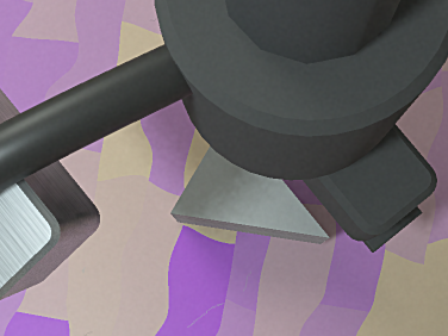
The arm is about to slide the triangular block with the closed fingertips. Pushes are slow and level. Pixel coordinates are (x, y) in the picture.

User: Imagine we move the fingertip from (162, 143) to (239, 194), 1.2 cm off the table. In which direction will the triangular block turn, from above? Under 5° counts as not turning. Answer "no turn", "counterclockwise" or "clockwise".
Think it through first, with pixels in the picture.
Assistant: In the picture, it goes mostly right.
The center of mass is at (242, 194).
The push's line passes through the center of mass.
Pushing right, through the center of mass, slides it with almost no turn.
Answer: no turn
